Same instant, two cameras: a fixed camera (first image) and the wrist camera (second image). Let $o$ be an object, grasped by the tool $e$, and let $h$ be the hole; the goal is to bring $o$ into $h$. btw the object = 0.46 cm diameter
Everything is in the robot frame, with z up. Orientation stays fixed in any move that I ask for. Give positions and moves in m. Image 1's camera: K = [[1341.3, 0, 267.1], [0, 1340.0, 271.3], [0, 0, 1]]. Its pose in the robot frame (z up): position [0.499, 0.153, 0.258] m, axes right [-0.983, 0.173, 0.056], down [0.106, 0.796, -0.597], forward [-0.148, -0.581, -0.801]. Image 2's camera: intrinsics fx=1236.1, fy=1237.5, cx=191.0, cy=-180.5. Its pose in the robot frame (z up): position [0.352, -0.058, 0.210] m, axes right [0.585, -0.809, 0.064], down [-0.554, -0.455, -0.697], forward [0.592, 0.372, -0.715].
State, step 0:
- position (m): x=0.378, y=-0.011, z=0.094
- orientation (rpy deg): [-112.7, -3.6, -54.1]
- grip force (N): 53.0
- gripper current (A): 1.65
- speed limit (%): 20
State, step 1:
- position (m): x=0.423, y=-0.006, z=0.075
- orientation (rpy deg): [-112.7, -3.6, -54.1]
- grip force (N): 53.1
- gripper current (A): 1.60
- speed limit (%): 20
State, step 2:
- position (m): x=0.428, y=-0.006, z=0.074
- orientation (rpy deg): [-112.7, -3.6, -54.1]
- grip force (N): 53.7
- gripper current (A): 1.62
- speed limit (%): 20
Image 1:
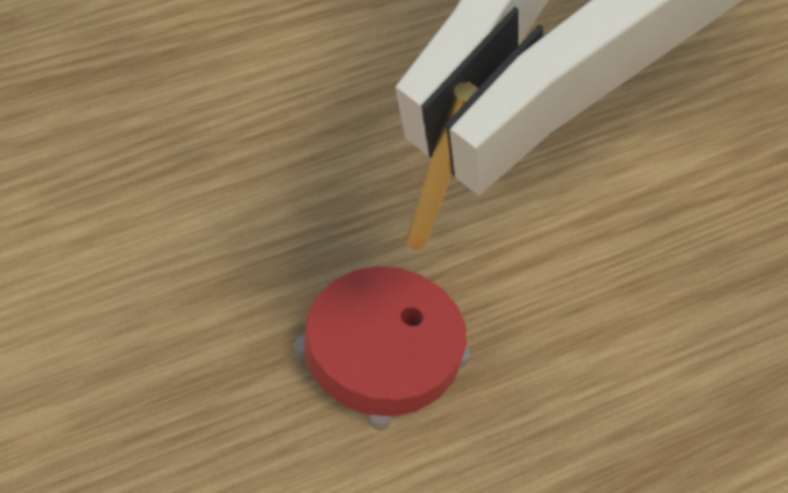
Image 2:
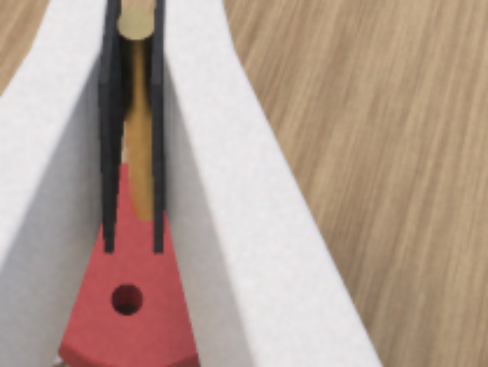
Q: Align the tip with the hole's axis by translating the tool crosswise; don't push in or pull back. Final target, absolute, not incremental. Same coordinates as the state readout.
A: x=0.425, y=-0.006, z=0.074

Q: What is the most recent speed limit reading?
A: 20%

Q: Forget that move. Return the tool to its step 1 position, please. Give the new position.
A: x=0.423, y=-0.006, z=0.075

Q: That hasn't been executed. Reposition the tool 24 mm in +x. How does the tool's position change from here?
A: x=0.024, y=0.000, z=0.000
